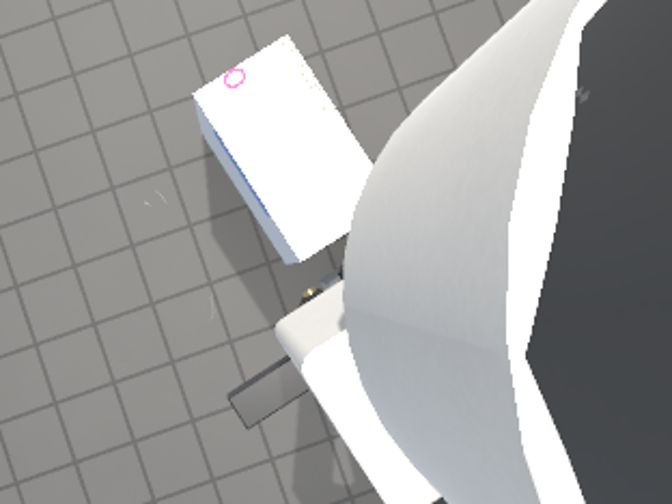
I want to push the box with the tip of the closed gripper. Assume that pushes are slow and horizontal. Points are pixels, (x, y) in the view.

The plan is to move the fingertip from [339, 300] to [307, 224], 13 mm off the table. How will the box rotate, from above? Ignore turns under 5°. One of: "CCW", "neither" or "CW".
neither
